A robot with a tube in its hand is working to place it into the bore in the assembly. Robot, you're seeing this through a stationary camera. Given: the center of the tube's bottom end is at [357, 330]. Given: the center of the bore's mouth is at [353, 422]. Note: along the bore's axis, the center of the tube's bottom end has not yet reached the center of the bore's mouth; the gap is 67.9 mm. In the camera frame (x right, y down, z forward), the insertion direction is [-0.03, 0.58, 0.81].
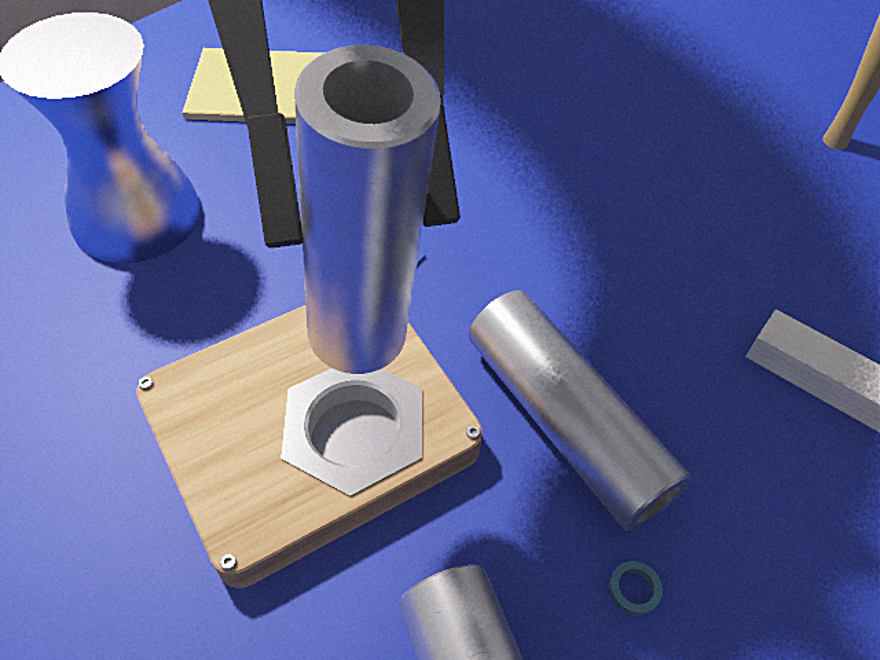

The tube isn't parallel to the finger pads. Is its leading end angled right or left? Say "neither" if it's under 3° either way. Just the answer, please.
Left
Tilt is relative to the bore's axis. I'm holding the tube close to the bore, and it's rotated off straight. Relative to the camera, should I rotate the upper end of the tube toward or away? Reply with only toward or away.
away
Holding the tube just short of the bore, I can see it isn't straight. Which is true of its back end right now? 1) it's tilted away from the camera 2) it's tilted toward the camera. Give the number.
2
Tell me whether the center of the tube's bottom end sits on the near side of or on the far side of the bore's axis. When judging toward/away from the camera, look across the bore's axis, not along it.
Near side
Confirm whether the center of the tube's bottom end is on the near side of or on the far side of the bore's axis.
Near side
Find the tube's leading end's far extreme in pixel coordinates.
[352, 289]
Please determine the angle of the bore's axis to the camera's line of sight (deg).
29
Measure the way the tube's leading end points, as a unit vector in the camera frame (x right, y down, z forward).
[-0.12, 0.52, 0.85]
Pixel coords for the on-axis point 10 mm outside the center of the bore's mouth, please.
[352, 410]
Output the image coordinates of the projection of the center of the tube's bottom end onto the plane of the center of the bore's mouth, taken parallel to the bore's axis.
[366, 425]
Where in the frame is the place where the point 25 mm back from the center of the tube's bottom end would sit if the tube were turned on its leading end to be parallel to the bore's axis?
[352, 285]
